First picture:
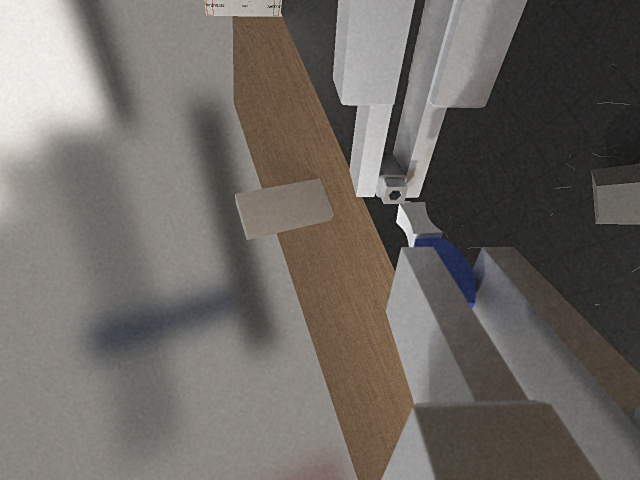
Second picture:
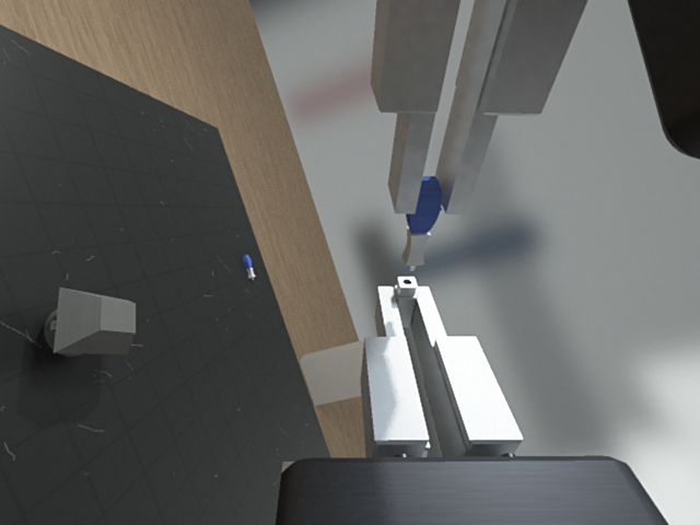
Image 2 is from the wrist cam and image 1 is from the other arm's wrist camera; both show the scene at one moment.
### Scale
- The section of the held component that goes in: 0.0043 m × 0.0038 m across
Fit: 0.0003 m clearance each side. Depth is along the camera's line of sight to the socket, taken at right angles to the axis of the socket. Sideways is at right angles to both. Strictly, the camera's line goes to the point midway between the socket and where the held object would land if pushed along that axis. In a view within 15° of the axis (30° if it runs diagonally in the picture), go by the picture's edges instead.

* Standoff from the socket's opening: 11.3 mm
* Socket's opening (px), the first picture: (395,195)
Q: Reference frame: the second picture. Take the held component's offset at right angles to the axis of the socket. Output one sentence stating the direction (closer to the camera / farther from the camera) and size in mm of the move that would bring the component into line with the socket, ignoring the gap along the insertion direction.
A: Move it 3.4 mm farther from the camera.
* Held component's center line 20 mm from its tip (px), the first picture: (423,239)
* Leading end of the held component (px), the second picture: (410,268)
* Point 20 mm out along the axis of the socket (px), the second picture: (413,250)
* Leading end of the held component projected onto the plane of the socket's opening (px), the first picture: (398,188)
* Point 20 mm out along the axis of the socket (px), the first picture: (409,225)
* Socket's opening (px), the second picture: (407,282)
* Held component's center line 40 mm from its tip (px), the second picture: (425,194)
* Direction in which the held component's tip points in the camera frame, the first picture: [-0.03, -0.64, 0.77]
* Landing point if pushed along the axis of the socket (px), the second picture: (407,286)
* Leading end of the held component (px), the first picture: (406,204)
